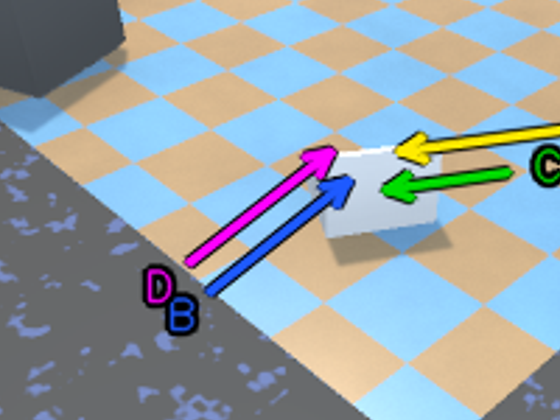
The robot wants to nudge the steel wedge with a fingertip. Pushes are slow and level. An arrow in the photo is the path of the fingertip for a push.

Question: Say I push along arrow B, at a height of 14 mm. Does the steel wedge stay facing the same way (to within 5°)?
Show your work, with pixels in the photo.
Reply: The push goes from (210, 291) to (347, 181).
In the photo, it goes mostly right.
The center of mass is at (370, 177). Projected to the push's height, it's at (370, 164).
The push's line passes through the center of mass.
Pushing right, through the center of mass, slides it with almost no turn.
Answer: Yes
